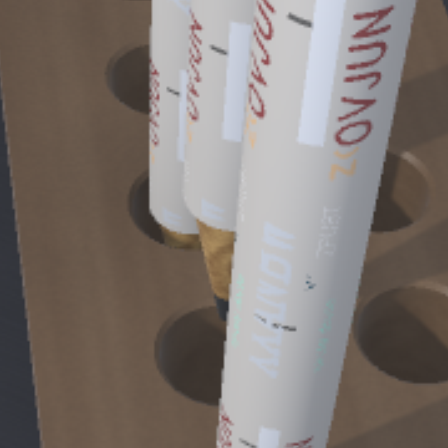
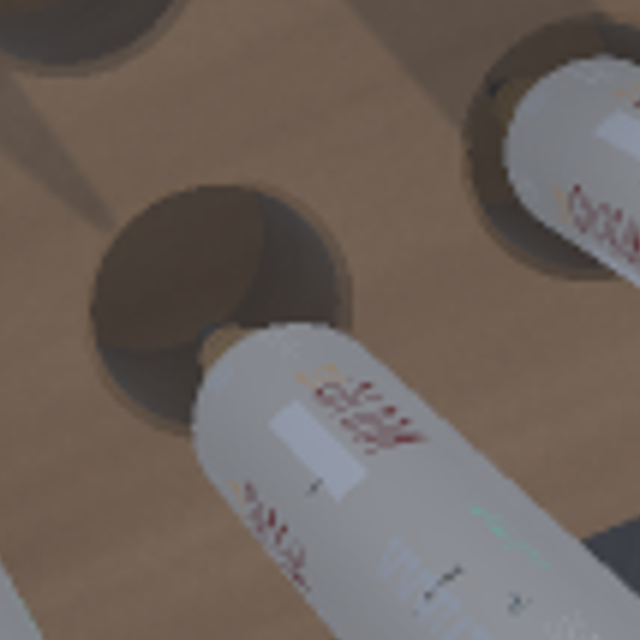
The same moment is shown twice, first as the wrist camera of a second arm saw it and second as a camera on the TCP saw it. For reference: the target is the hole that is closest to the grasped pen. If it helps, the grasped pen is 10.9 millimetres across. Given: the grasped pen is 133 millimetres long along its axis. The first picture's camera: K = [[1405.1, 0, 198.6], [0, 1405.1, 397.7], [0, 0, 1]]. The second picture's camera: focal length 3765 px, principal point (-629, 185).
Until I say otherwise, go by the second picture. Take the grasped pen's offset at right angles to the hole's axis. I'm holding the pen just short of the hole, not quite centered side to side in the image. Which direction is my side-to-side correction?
Rightward.
